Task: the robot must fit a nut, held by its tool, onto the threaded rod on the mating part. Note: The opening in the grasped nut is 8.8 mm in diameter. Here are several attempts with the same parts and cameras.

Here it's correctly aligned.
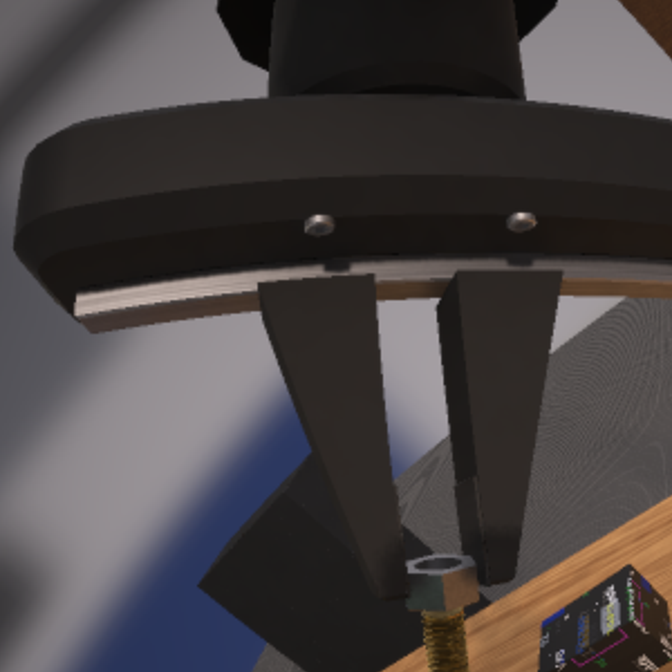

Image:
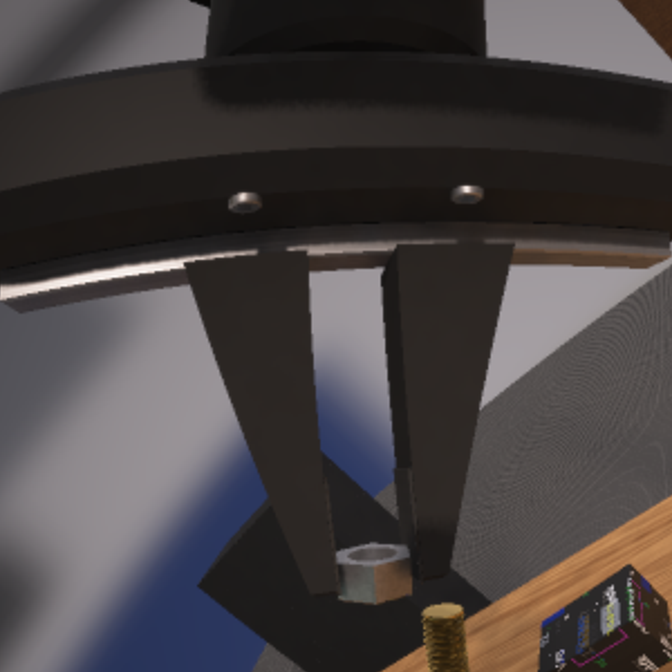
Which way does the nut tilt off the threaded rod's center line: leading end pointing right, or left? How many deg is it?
Left, 2°

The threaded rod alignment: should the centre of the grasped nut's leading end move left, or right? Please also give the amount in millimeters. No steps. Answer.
Right, 11.7 mm

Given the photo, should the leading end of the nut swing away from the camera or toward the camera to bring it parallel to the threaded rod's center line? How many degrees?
Toward, 2°

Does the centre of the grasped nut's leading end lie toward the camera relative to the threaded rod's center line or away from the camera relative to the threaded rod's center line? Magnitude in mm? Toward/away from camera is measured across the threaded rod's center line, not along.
Toward, 1.8 mm

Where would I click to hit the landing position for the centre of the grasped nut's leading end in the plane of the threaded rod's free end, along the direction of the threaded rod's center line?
(379, 620)

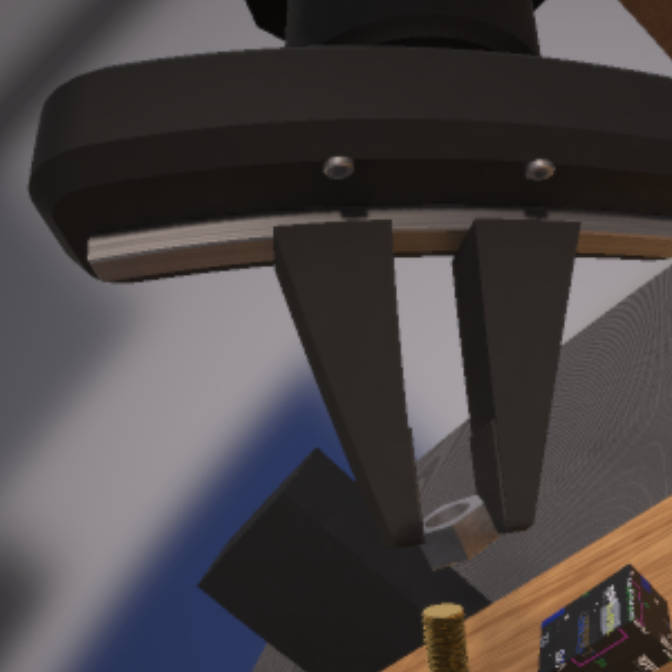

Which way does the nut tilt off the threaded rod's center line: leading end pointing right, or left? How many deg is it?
Right, 21°

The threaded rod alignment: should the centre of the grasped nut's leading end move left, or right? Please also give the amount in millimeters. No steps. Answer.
Left, 4.7 mm

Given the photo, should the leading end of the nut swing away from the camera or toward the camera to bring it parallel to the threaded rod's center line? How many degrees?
Toward, 5°

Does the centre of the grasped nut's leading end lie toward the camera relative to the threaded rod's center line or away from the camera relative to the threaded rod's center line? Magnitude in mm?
Toward, 1.1 mm

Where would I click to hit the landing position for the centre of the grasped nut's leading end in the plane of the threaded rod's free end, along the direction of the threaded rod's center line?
(468, 609)

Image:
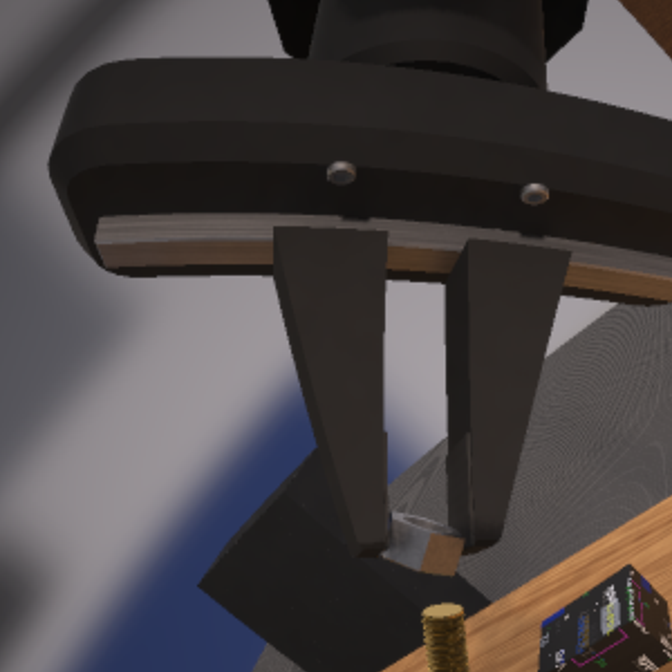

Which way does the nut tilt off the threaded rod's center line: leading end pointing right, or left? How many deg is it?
Left, 22°

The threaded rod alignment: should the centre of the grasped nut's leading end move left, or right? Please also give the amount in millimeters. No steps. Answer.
Right, 3.8 mm

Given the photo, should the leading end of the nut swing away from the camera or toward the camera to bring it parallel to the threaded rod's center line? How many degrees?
Away, 2°

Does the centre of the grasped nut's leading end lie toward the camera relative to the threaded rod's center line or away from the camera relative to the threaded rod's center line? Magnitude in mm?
Toward, 3.7 mm

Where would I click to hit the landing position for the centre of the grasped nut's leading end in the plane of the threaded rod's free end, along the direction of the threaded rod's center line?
(422, 618)

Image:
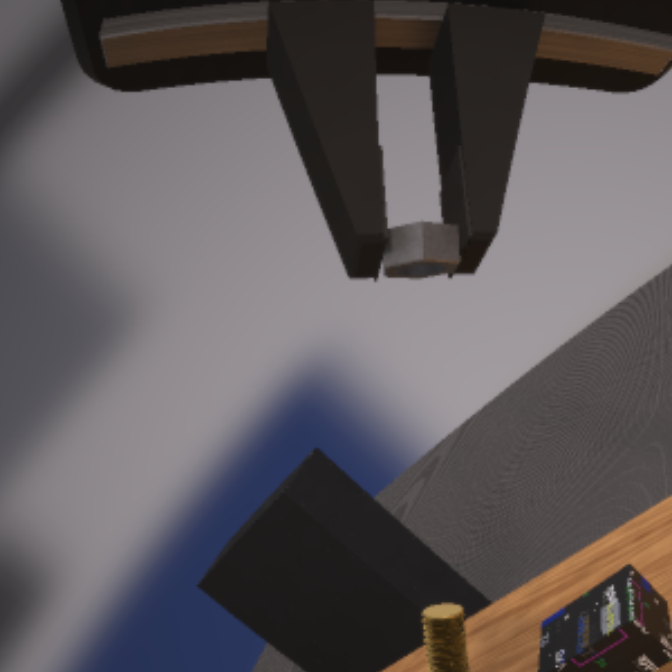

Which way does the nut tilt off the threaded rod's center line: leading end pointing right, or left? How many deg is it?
Right, 1°

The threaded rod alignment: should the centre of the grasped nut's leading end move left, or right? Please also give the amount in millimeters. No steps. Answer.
Left, 0.3 mm

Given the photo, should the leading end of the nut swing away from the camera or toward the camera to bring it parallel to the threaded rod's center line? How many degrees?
Away, 4°

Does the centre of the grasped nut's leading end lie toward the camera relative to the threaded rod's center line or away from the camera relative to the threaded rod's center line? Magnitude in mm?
Away, 1.6 mm

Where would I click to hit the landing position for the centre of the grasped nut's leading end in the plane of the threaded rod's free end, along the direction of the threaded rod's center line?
(443, 607)
